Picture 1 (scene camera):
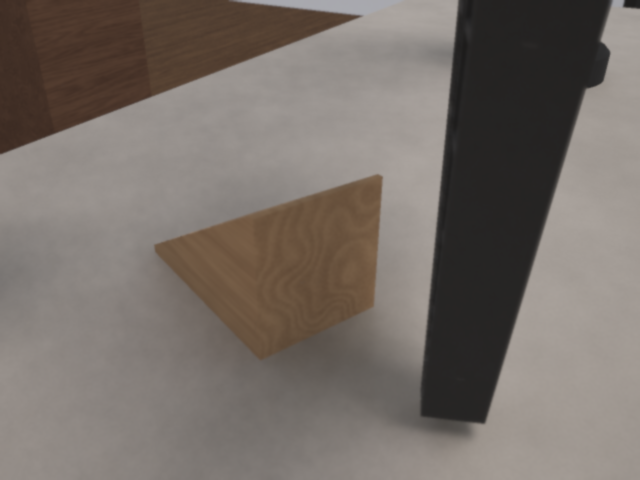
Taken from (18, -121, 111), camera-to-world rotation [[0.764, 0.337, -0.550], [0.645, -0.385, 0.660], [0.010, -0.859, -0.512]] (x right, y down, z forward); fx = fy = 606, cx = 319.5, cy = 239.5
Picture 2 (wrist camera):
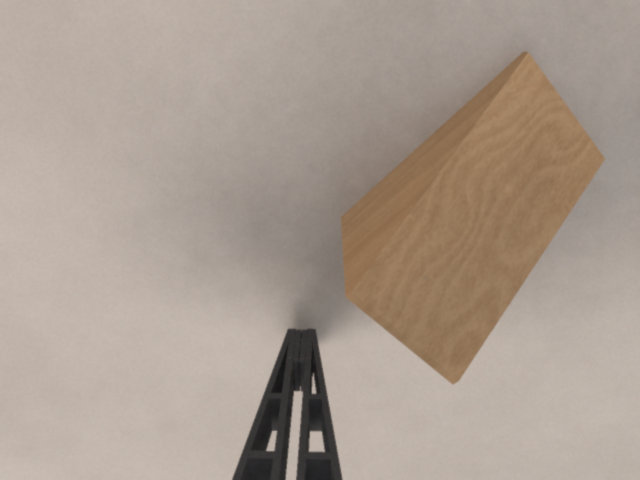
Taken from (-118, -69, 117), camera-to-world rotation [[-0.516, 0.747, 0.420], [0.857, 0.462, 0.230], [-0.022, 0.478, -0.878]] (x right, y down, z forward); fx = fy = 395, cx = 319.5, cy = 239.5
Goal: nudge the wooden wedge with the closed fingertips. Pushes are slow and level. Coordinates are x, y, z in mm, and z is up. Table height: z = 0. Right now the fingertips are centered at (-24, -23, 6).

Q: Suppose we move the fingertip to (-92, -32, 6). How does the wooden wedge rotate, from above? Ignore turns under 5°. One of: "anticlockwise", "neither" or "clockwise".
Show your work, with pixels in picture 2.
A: The push goes from (302, 343) to (387, 184).
In picture 2, it goes mostly up.
The center of mass is at (451, 229). Projected to the push's height, it's at (443, 216).
The push's line passes left of the center of mass.
Pushing up, left of the center of mass, turns it clockwise.
Answer: clockwise
